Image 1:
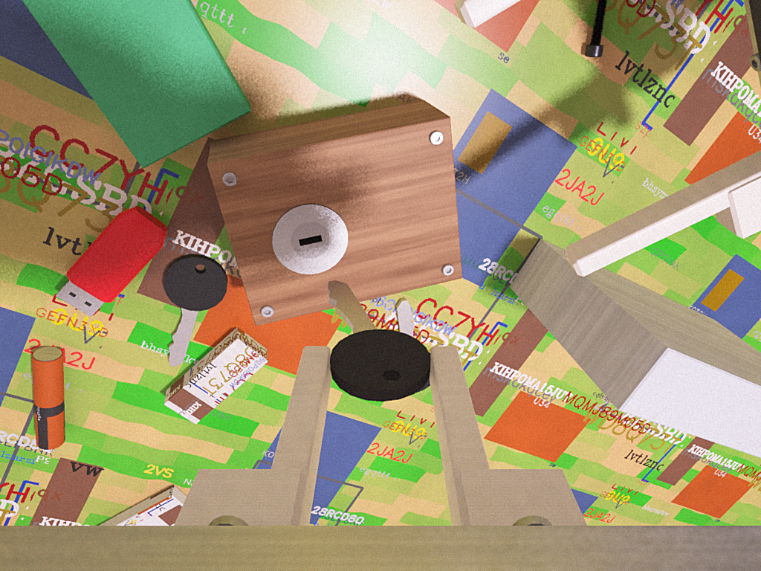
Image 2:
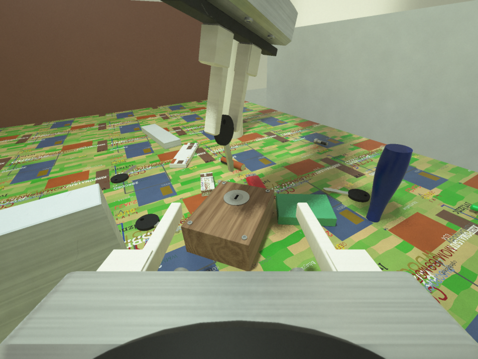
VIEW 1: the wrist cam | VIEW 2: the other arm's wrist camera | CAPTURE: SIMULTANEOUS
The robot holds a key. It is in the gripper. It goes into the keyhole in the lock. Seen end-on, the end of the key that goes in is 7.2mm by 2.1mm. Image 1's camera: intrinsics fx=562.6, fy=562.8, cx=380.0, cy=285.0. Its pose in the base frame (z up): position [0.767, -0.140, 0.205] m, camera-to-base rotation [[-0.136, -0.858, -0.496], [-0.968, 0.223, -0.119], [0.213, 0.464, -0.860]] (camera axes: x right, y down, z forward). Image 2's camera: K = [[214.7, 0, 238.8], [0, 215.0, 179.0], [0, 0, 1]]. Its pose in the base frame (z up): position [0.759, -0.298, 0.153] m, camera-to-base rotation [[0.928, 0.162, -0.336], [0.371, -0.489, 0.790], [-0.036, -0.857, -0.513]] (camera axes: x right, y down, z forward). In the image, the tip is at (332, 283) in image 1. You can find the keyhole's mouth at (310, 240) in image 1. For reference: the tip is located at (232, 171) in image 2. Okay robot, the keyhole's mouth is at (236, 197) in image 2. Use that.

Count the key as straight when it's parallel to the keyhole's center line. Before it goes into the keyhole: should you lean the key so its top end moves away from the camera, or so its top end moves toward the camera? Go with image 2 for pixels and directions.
away
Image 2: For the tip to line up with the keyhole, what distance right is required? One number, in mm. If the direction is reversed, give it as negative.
3
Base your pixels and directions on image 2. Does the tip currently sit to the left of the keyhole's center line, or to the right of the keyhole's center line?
left
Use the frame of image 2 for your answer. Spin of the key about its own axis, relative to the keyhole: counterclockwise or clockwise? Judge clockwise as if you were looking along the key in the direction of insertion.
clockwise
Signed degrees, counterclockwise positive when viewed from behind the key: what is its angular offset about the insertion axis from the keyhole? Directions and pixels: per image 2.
-9
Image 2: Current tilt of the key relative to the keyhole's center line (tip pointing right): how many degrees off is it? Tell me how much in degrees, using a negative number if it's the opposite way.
6
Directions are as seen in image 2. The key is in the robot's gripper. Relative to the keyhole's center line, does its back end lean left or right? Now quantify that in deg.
left, 6 deg
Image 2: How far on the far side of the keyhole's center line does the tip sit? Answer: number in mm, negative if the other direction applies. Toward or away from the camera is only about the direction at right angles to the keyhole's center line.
-2
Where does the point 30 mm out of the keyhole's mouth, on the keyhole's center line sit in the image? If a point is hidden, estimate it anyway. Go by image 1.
(321, 281)
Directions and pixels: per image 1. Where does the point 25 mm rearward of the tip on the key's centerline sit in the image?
(360, 329)
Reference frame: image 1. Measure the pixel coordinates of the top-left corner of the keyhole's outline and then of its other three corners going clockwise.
(298, 239), (321, 234), (322, 241), (300, 246)
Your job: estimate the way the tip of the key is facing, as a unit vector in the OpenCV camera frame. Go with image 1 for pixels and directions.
[-0.36, -0.47, 0.81]
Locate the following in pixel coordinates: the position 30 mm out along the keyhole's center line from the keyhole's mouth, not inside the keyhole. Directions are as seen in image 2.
(235, 169)
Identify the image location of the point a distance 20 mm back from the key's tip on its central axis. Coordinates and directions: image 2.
(228, 151)
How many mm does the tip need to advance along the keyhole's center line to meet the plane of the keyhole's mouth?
30 mm
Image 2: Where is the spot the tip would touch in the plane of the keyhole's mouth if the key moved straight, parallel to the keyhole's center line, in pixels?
(233, 198)
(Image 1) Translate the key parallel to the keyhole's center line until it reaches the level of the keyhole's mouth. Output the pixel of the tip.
(319, 243)
